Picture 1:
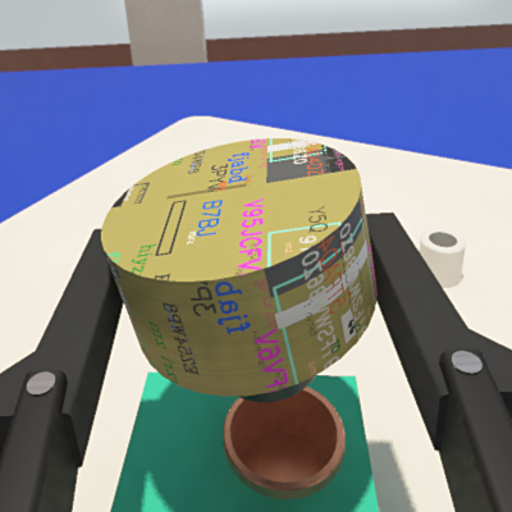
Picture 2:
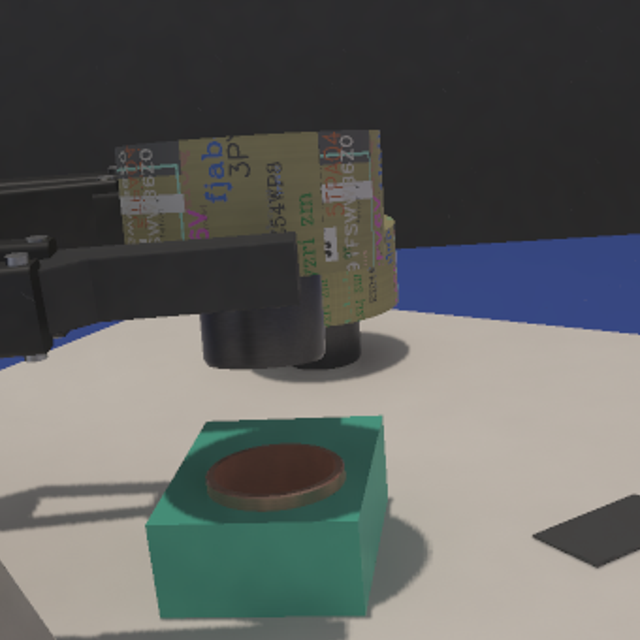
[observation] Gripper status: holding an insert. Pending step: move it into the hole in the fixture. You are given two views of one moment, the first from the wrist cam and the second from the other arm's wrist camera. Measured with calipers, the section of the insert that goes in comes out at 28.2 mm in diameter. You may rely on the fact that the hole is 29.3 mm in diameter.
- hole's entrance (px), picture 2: (274,468)
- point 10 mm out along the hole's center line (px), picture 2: (270,429)
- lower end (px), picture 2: (265,359)
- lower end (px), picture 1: (269,357)

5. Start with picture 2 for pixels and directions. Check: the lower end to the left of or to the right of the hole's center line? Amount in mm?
right, 0.5 mm
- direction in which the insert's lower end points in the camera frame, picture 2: [0.06, 0.96, 0.29]
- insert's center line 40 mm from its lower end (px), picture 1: (236,226)

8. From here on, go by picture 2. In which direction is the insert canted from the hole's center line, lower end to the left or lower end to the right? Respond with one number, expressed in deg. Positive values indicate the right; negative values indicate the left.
-2

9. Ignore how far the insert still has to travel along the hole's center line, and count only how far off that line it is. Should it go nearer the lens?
Yes

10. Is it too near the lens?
No

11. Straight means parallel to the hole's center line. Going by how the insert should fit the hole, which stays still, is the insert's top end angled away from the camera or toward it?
The top end is angled 9 degrees away from the camera.
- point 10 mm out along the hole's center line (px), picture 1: (282,403)
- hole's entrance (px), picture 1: (283,429)
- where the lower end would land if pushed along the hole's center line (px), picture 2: (276,464)
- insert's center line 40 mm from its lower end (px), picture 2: (250,179)
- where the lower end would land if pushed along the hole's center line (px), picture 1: (272,429)

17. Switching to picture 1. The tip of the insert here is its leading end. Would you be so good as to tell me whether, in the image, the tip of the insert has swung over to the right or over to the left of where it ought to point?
It has swung 9° over to the right.

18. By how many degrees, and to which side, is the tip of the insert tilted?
9° to the right
